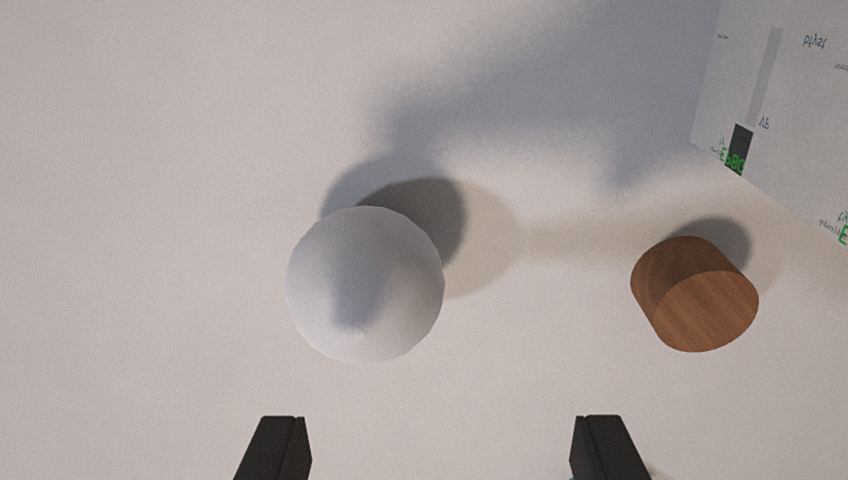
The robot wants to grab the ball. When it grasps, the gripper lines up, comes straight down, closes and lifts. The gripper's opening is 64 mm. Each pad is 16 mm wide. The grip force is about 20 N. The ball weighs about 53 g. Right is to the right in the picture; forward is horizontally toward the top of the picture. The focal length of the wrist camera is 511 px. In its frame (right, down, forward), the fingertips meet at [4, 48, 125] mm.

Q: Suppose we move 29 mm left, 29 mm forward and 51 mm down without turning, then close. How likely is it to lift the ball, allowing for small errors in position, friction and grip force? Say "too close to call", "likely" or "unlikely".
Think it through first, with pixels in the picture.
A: Open fingertips: [240, 235] and [449, 233]
Their height above the table: 41 mm
Way in: clear.
The fingers overlap it by 6 mm from their tips.
They meet a corner or a slope.
That's too steep for friction to hold.
Answer: unlikely
